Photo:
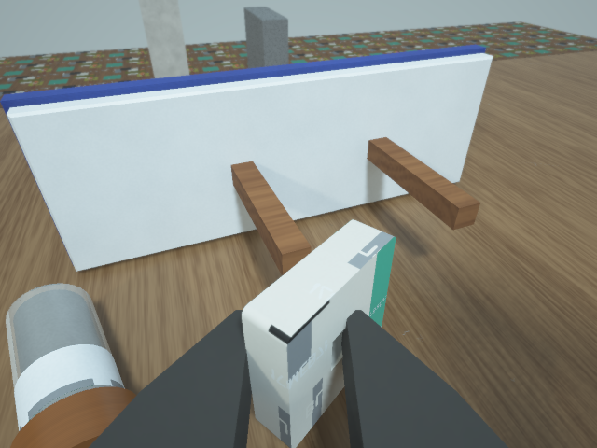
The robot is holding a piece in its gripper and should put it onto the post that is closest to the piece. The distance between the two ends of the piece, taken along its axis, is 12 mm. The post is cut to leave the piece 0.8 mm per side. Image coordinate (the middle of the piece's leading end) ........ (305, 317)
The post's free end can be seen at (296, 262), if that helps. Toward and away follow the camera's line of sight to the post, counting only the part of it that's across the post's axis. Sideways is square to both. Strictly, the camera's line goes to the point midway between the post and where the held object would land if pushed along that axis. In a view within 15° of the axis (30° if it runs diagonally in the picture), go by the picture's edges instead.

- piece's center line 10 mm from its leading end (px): (337, 337)
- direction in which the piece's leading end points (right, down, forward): [-0.77, -0.36, 0.52]
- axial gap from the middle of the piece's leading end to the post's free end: 21.0 mm
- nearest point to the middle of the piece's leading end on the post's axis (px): (326, 311)
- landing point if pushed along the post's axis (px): (278, 267)
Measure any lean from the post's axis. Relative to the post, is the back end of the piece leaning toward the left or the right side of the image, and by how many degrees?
Toward the right side, 27 degrees
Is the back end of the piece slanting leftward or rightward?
It slants rightward.
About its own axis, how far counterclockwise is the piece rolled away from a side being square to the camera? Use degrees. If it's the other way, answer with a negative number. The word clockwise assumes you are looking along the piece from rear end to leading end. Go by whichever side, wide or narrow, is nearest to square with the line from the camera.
-35
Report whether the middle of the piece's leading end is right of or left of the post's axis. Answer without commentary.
left
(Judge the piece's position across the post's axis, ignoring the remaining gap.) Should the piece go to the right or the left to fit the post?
It should go to the right.
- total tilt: 29°
